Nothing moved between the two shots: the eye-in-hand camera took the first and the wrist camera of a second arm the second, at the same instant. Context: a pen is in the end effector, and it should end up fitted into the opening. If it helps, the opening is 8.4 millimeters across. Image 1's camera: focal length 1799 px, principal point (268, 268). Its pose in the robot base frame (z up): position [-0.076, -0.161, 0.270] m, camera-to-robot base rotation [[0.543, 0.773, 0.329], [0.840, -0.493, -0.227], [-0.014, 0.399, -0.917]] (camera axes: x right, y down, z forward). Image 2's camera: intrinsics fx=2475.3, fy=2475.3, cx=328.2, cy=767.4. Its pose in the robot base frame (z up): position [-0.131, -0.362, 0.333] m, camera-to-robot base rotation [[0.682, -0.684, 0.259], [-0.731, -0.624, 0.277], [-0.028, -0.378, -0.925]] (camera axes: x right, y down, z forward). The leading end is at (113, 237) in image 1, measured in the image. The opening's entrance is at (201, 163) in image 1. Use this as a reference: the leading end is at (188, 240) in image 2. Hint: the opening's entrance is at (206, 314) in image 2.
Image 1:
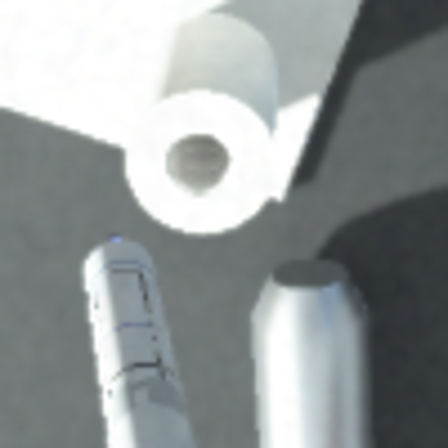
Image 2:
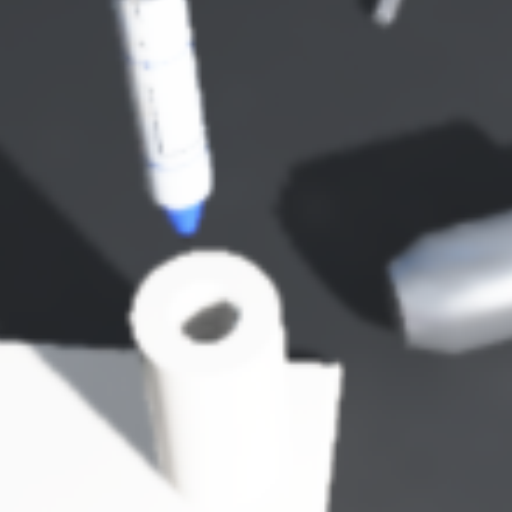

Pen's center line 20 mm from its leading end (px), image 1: (126, 307)
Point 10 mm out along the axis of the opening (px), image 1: (197, 189)
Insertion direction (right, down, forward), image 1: [0.01, -0.40, 0.92]
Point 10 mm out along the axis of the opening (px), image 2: (200, 273)
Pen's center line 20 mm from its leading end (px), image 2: (168, 121)
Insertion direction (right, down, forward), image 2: [0.03, 0.38, 0.93]
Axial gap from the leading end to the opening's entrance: 31 mm
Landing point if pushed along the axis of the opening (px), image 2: (206, 371)
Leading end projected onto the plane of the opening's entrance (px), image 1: (134, 148)
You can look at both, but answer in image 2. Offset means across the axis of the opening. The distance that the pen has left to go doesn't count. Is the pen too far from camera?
No
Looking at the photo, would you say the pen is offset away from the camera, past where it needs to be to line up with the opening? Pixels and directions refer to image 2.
No
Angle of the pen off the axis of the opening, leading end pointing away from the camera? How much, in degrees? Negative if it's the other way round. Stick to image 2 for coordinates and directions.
-9.3
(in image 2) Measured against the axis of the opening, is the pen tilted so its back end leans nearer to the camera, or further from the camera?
Further
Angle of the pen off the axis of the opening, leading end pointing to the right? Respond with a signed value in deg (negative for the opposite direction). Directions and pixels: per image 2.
1.0
